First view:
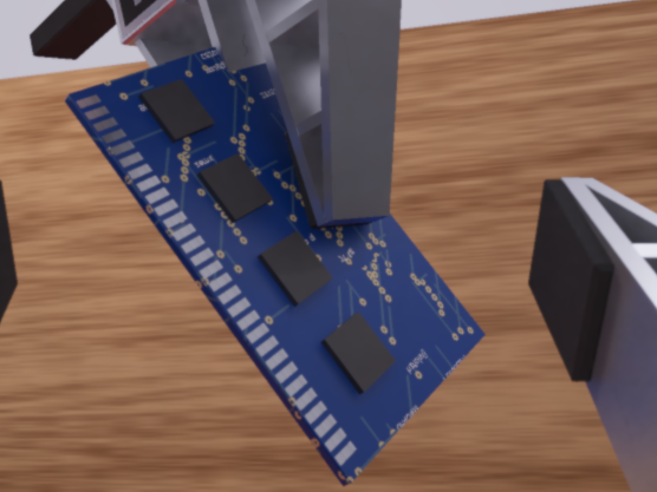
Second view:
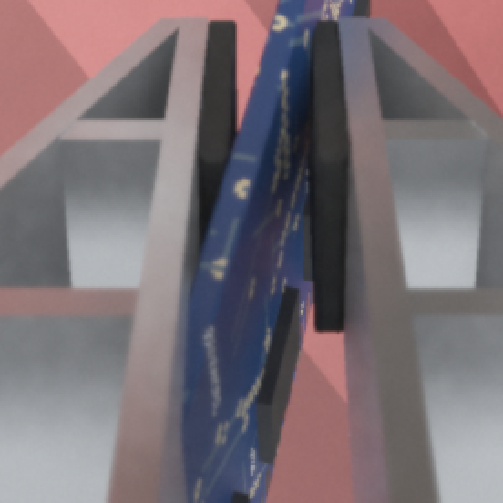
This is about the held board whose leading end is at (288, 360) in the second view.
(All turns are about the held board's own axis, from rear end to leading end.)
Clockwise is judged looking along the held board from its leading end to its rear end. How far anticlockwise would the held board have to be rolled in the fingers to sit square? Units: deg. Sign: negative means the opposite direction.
-13
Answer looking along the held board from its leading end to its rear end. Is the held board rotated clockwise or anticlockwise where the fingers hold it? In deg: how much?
Anticlockwise, 13 degrees
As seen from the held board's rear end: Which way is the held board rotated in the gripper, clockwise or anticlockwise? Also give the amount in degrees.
Clockwise, 13 degrees
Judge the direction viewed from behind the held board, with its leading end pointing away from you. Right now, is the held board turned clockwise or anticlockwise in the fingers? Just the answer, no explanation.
Clockwise
